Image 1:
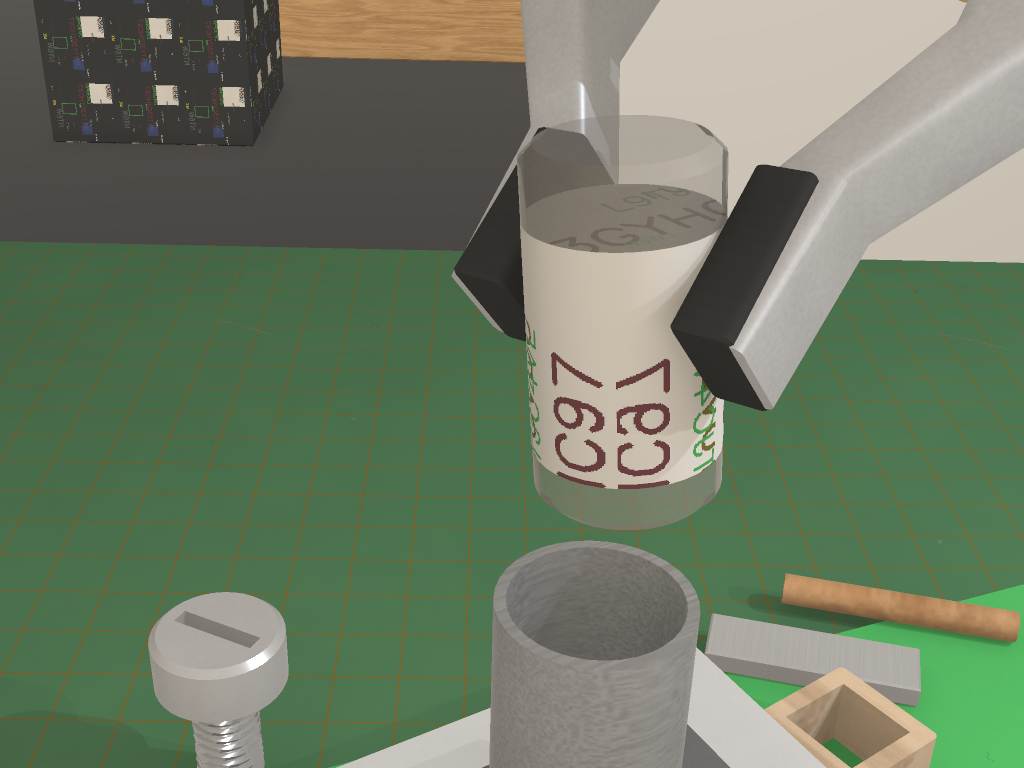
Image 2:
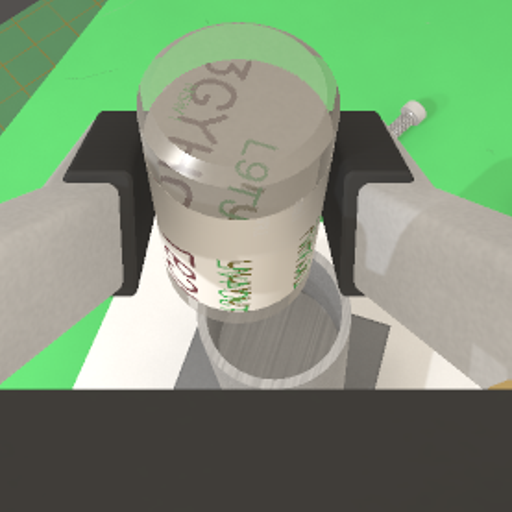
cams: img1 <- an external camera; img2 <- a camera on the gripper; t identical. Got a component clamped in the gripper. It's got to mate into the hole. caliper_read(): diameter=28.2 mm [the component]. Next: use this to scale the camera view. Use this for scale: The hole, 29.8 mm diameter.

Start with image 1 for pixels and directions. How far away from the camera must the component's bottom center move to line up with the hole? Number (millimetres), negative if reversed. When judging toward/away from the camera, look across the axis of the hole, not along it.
4.7
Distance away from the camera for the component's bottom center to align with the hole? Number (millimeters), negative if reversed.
4.7
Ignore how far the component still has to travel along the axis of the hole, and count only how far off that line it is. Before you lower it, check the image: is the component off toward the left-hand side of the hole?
No
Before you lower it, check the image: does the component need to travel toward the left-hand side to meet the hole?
Yes
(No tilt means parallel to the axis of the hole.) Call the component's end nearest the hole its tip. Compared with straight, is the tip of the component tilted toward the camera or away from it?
The tip is tilted 2° toward the camera.
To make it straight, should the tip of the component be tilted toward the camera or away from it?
The tip should be tilted 2° away from the camera.
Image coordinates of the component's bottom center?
(627, 486)
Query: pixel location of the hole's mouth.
(596, 600)
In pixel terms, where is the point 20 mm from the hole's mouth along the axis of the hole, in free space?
(603, 498)
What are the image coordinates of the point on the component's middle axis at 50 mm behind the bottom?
(622, 166)
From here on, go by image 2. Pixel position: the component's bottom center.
(238, 256)
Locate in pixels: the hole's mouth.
(273, 309)
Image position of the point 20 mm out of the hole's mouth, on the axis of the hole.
(268, 275)
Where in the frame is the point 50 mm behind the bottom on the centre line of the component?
(238, 106)
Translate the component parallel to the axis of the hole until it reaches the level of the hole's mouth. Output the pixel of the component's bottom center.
(248, 301)
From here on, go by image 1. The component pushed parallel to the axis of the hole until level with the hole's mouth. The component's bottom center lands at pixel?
(616, 620)
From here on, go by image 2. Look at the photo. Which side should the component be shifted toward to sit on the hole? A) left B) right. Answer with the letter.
B
